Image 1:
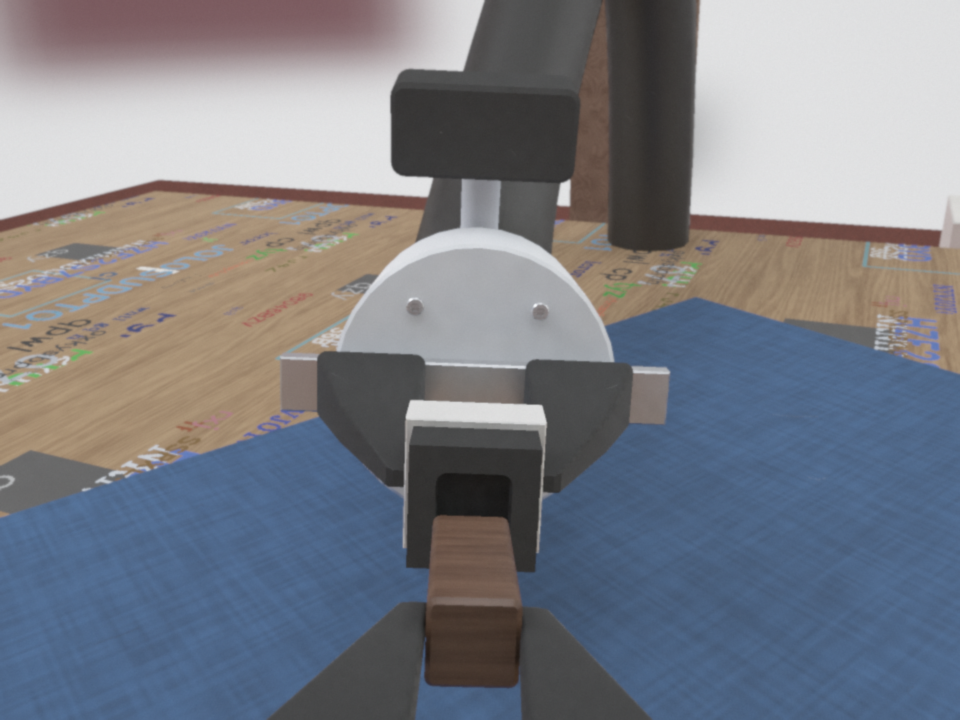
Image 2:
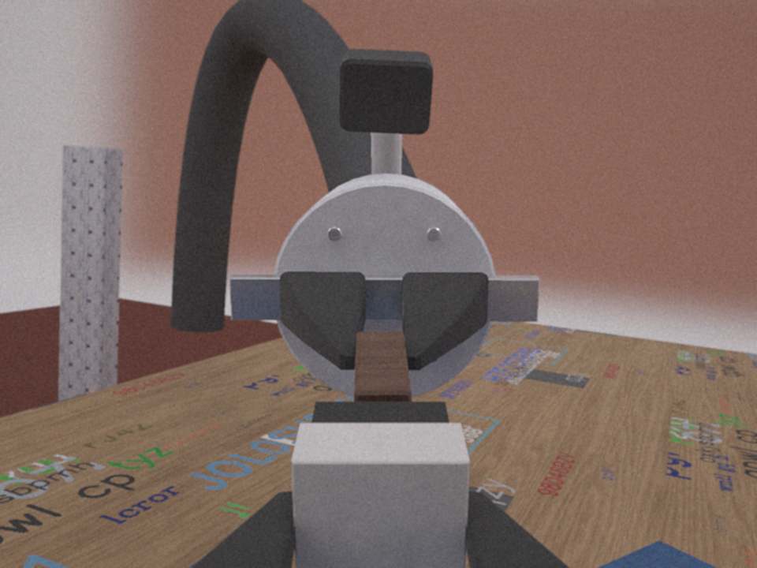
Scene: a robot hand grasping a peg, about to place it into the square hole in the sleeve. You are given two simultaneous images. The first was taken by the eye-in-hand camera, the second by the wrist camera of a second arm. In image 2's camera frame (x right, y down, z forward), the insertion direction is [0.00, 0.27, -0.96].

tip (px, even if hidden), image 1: [469, 550]
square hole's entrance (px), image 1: [473, 509]
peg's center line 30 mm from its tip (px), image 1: [472, 637]
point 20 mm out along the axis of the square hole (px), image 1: [472, 559]
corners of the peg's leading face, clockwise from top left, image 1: [437, 518], [504, 520], [501, 583], [435, 581]
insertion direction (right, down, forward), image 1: [-0.01, -0.23, 0.97]
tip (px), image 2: [382, 417]
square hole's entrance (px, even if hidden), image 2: [380, 459]
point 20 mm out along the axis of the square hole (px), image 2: [380, 411]
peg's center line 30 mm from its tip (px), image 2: [380, 355]
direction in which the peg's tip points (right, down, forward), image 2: [0.02, 0.34, -0.94]
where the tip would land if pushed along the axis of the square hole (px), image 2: [383, 459]
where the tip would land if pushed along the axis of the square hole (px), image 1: [470, 509]
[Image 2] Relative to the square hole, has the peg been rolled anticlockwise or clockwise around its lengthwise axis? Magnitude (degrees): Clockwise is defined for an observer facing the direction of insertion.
0.0°
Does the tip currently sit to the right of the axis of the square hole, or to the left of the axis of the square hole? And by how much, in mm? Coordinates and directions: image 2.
right, 1 mm
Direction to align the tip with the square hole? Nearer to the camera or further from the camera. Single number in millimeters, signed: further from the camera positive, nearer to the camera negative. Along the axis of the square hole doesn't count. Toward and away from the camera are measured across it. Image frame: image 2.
0
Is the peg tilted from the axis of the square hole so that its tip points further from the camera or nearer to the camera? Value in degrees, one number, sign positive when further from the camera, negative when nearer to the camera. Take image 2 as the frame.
4.1
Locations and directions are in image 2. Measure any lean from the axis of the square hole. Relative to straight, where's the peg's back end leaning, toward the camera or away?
It's leaning toward the camera.
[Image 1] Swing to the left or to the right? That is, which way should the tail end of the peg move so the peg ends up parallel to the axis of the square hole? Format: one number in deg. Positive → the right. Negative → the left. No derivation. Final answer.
-1.2
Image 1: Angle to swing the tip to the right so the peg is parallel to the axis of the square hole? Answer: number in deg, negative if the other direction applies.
1.2
